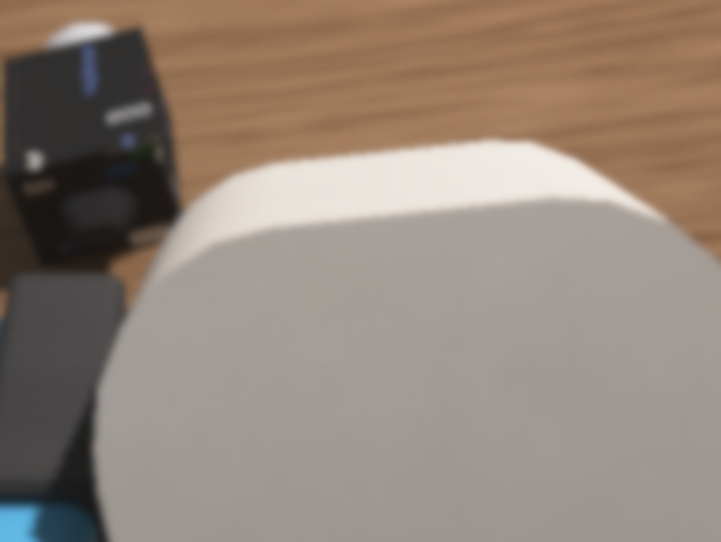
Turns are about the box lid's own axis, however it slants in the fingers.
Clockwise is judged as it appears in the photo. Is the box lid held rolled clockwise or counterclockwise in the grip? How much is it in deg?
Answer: counterclockwise, 6.1°
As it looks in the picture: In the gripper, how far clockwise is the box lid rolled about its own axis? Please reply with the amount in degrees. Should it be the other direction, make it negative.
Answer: -6.1
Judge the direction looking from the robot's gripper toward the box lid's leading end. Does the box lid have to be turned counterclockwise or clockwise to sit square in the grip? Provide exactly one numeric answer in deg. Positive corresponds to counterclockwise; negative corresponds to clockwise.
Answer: -6.1
